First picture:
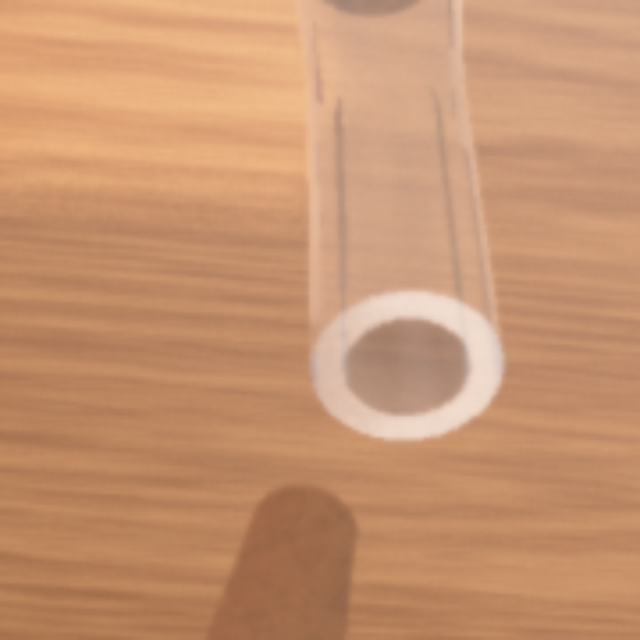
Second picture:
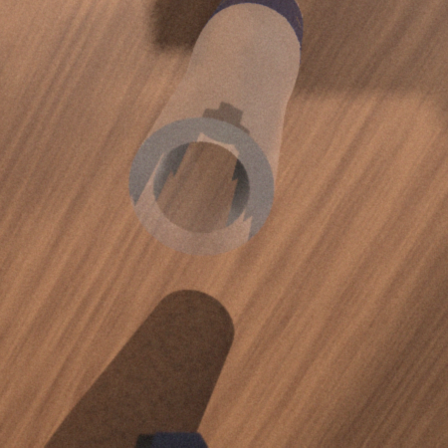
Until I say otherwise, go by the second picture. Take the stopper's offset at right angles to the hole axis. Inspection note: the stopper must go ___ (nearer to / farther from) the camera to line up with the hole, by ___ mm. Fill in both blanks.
Nearer to, 10.2 mm
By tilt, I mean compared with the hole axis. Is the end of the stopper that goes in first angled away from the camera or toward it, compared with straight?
toward
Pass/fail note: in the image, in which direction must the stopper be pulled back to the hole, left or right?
Left
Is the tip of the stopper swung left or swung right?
It's swung right.
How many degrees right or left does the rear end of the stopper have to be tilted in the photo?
9° right.
